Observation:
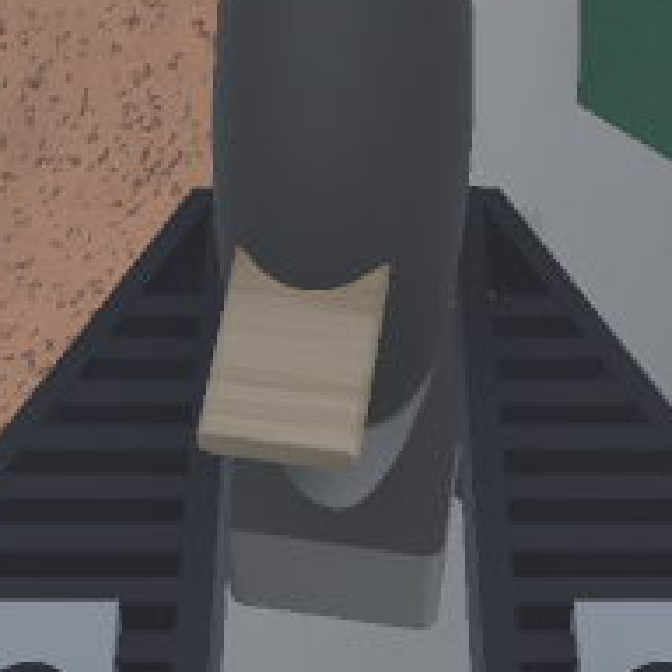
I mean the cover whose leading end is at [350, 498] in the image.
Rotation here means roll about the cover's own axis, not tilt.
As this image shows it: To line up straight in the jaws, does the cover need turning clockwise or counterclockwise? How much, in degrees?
Counterclockwise, 9°
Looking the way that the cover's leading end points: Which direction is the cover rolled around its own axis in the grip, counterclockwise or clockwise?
Clockwise
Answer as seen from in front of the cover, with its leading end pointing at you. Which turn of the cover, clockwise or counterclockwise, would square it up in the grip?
Clockwise
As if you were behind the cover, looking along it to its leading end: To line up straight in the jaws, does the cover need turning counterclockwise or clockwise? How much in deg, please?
Counterclockwise, 9°
